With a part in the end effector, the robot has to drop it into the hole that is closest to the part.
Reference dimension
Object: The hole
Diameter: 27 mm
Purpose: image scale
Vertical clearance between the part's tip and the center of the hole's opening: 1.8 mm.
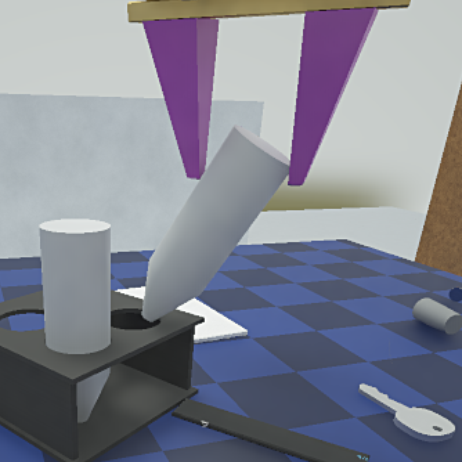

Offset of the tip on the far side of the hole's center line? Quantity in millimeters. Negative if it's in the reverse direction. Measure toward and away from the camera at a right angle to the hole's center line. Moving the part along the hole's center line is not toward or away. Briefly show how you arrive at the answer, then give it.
Tip at [148, 316], hole at [131, 318]
Gap along the axis ≈ 1.8 mm
Pushed straight in, it lands at [147, 320]
Its miss has a component of 1.3 px towards the camera
Scale that way ≈ 0.81 px/mm
Offset = 1.3 / 0.81 = 1.6 mm
=> -1.6

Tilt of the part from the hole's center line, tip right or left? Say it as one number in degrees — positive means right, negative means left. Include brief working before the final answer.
Tip at [148, 316]
50 mm back along its center line: [211, 223]
If it were straight, that would be at [152, 201]
The difference has a component of 58.7 px right
At about 2.51 px/mm, that's 58.7 / 2.51 = 23.4 mm
Its upper end leans asin(23.4 / 50) = 28° that way, so its tip points left
=> -28

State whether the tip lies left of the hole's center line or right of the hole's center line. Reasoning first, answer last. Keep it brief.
Tip at [148, 316], hole at [131, 318]
Gap along the axis ≈ 1.8 mm
Pushed straight in, it lands at [147, 320]
Its miss has a component of 16.2 px right
Scale that way ≈ 2.22 px/mm
Offset = 16.2 / 2.22 = 7.3 mm
=> right

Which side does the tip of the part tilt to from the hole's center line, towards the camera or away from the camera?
away
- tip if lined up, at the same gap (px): [131, 314]
